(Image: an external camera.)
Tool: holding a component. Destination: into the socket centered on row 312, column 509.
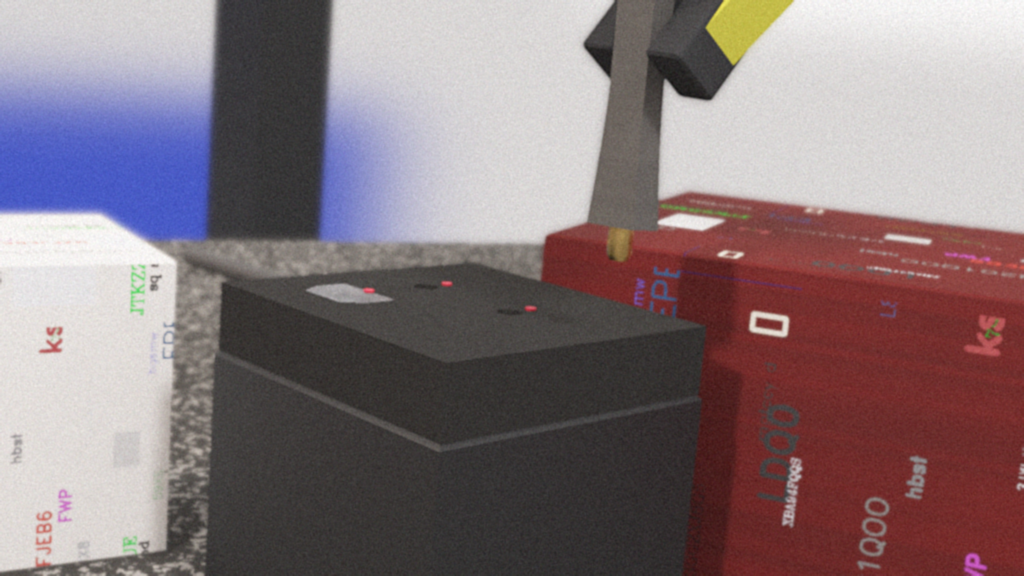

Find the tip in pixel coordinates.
(618, 260)

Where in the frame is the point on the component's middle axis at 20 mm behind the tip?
(630, 141)

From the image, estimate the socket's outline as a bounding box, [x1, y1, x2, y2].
[496, 309, 523, 315]

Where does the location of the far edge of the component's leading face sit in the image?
(618, 259)

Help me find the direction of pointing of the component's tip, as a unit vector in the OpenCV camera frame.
[-0.09, 0.99, 0.13]

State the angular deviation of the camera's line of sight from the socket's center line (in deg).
78

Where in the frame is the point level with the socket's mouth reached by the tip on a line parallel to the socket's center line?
(610, 336)

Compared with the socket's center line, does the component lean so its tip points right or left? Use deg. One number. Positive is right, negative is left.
-1

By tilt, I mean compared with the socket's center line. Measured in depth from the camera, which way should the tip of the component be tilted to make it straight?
Away from the camera

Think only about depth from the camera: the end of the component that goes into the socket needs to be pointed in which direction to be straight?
Away from the camera

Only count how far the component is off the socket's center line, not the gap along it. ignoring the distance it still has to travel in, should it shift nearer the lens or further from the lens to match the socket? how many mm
further from the lens, 12.2 mm

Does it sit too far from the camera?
No.
